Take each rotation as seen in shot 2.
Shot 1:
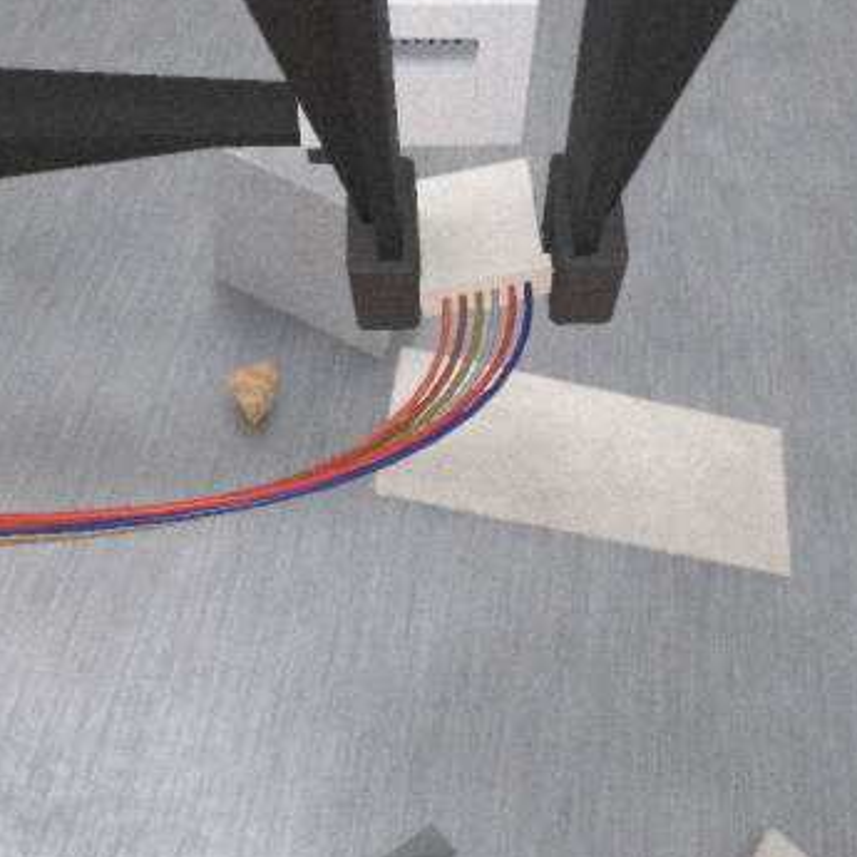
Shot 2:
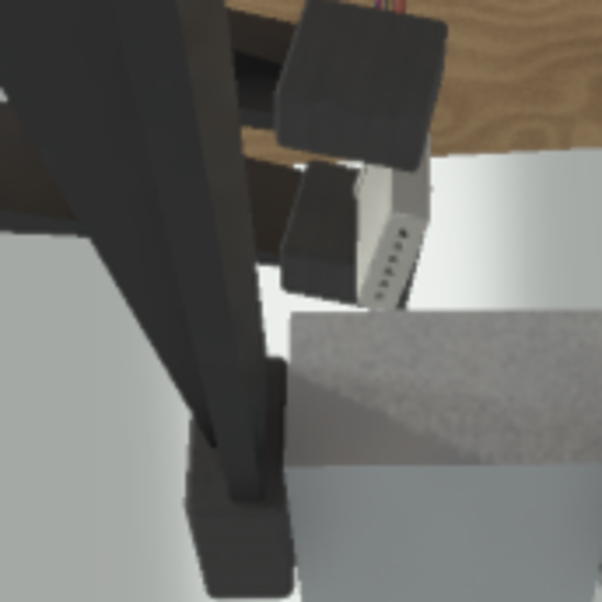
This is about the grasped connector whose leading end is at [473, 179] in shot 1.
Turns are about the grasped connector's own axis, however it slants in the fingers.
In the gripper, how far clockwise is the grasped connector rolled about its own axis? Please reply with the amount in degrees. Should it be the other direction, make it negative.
11.7
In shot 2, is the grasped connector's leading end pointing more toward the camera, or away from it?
Toward
